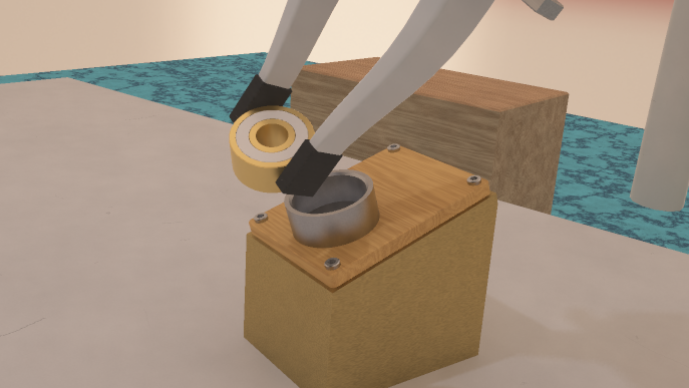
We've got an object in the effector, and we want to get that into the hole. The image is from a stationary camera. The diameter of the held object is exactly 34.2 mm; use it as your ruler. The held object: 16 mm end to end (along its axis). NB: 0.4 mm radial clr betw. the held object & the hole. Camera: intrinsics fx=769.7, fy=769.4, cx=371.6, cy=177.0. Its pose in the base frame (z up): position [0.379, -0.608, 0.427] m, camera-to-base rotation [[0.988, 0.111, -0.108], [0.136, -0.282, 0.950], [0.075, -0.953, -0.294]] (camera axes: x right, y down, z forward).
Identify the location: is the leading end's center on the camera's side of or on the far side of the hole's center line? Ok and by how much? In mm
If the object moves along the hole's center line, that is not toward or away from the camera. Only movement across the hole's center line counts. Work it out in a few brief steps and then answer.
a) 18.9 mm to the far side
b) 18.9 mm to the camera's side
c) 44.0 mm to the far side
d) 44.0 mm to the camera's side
Leading end at (273, 161), hole at (328, 191)
Gap along the axis ≈ 30.8 mm
Pushed straight in, it lands at (290, 223)
Its miss has a component of 20.6 px towards the camera
Scale that way ≈ 1.09 px/mm
Offset = 20.6 / 1.09 = 18.9 mm
Answer: b
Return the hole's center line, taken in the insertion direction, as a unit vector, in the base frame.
[0.23, 0.23, -0.95]
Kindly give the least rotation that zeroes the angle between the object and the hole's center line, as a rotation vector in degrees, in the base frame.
[-19, -15, -8]
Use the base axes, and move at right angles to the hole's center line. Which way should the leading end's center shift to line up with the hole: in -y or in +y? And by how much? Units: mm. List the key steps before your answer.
Move right ≈ 19.7 mm, along [0.92, 0.28, 0.29]
Move away from the camera ≈ 19.0 mm, along [-0.33, 0.93, 0.14]
y: 19.7 × 0.28 + 19.0 × 0.93 = 23.2 mm
Answer: +y, 23.2 mm
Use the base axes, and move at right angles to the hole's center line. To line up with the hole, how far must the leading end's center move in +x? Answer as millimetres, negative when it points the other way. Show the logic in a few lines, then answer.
Move right ≈ 19.7 mm, along [0.92, 0.28, 0.29]
Move away from the camera ≈ 19.0 mm, along [-0.33, 0.93, 0.14]
x: 19.7 × 0.92 + 19.0 × -0.33 = 11.9 mm
Answer: 11.9
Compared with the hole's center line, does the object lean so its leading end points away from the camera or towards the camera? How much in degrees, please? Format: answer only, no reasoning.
away, 24°
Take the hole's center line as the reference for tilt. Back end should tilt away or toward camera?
away
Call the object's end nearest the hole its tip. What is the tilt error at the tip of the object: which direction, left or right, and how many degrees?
Left, 9°
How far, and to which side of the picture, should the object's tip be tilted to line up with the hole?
9° to the right
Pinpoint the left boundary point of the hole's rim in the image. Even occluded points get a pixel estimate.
(291, 201)
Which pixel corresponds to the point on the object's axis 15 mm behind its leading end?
(272, 136)
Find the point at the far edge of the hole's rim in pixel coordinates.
(323, 175)
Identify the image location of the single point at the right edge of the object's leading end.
(313, 154)
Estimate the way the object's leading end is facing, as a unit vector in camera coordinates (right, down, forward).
[-0.06, 0.64, 0.77]
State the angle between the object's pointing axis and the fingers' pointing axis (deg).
38°
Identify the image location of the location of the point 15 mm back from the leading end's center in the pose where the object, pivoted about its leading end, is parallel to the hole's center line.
(264, 128)
